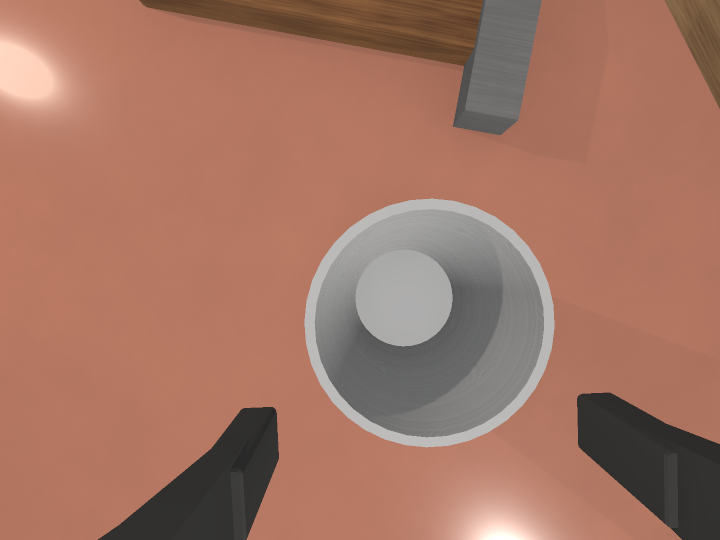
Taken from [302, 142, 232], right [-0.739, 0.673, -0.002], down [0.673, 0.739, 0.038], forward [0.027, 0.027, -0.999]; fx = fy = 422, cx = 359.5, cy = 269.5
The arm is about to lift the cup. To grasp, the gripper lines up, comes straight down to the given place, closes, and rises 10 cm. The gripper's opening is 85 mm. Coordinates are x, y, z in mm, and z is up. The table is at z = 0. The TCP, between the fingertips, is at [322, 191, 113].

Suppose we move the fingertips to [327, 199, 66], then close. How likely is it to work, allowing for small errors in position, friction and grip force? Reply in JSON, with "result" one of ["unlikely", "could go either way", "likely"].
{"result": "unlikely"}

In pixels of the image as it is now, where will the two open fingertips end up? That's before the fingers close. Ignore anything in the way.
[305, 406] and [519, 397]
